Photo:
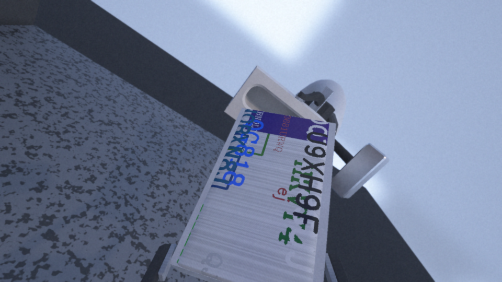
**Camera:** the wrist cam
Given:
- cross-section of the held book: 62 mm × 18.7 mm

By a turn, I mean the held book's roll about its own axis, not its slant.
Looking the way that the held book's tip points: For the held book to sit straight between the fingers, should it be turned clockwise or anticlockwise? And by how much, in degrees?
4° clockwise
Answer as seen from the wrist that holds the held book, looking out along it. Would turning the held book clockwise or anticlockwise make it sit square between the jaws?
Clockwise
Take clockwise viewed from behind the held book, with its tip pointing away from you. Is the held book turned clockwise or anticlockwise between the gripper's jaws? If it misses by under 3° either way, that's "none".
Anticlockwise
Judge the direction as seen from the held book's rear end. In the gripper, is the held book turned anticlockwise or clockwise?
Anticlockwise
